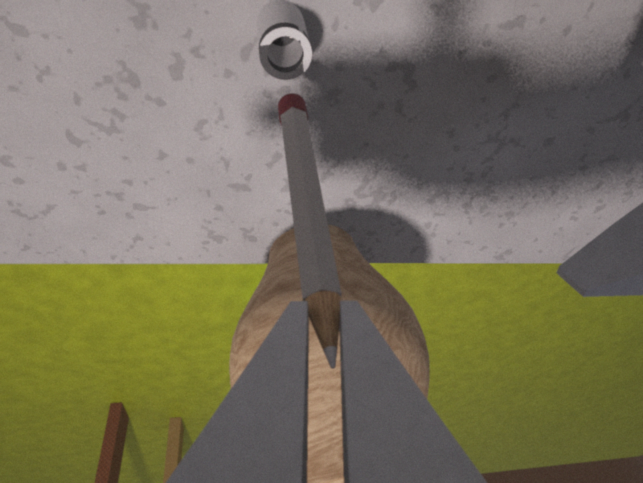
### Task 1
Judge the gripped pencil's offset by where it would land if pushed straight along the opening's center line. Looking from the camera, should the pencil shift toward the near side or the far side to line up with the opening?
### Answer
Near side

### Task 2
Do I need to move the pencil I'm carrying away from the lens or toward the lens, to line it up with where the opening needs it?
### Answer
I need to move it toward the lens.

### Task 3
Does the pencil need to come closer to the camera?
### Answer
Yes.
